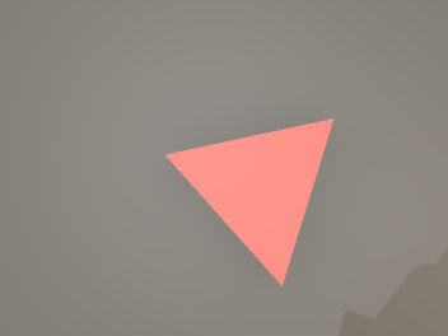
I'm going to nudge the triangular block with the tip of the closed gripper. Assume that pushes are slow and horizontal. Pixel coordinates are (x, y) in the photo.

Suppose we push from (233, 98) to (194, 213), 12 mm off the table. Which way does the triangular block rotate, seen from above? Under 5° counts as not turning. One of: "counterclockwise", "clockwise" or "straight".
counterclockwise
